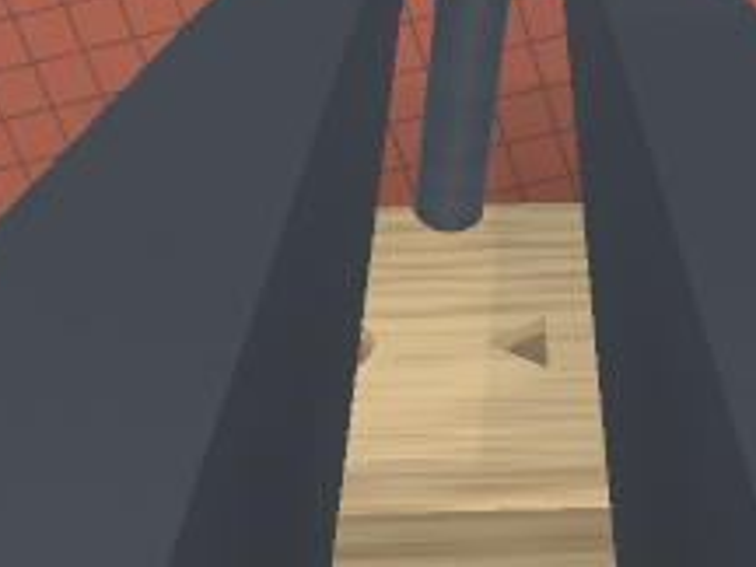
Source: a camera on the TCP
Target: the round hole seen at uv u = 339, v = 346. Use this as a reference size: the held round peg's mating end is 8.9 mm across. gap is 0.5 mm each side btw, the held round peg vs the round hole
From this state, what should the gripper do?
Swing the held round peg's rear end 8 degrees to the left, pivoting on its tip. Move the held round peg 15.6 mm to the left and 17.8 mm further from the camera. Then push it straight in.
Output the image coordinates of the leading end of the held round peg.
(447, 215)
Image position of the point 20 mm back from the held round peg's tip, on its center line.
(463, 78)
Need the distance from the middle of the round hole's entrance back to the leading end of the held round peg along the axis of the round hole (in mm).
34.5
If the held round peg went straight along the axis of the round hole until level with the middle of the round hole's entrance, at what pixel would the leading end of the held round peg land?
(458, 431)
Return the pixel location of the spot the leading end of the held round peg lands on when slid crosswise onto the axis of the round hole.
(322, 143)
